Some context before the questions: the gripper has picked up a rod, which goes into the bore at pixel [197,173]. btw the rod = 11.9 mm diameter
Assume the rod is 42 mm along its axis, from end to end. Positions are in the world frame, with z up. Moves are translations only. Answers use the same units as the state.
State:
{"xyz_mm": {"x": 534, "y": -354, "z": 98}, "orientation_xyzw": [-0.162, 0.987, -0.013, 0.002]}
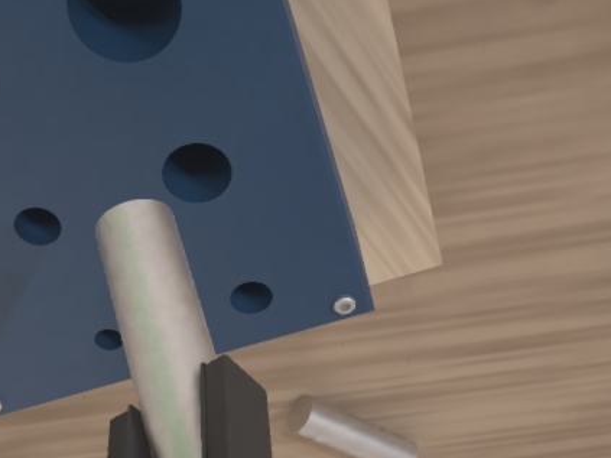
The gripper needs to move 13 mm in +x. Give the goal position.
{"x": 547, "y": -354, "z": 98}
